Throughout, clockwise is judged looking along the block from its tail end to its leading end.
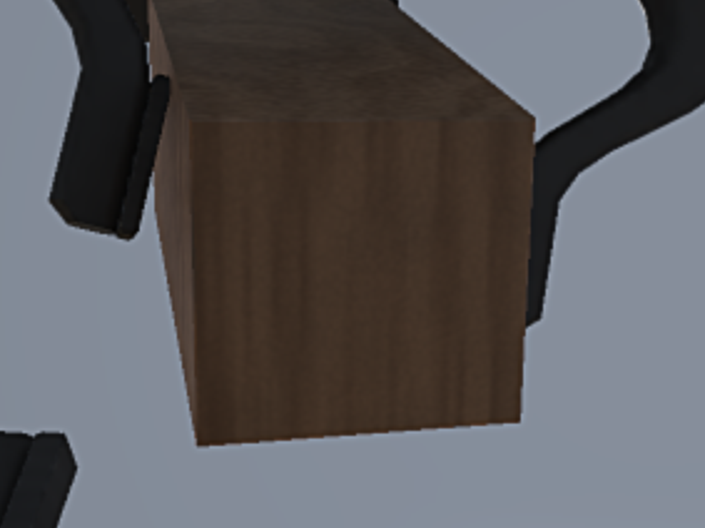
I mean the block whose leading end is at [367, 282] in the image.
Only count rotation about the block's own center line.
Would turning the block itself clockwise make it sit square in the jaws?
no

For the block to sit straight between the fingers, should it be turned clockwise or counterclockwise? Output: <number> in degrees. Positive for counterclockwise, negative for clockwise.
16.8
